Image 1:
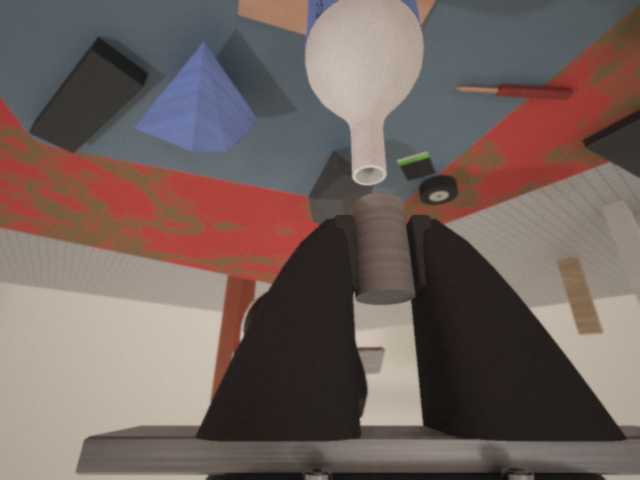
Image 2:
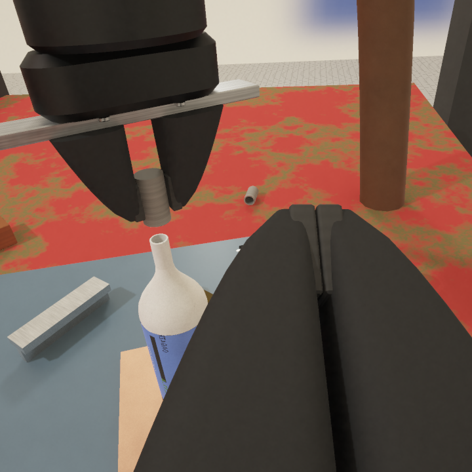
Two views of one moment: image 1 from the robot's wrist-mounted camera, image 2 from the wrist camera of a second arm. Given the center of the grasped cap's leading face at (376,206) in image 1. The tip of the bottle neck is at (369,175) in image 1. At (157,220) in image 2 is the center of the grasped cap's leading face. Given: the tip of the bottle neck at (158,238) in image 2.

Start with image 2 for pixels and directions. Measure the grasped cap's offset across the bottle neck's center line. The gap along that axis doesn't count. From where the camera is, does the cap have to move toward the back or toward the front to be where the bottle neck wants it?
front
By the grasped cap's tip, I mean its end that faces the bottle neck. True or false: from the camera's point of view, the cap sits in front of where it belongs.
False
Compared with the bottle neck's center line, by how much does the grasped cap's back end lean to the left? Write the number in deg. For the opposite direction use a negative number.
-0.5
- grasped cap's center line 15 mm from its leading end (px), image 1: (381,254)
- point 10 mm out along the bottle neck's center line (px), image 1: (370,204)
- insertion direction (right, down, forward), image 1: [0.02, -0.92, 0.40]
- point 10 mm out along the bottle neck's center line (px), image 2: (155,223)
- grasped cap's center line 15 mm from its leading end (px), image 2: (152,195)
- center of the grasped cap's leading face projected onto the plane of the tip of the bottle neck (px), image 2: (161,237)
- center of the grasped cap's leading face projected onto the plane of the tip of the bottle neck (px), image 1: (374,174)
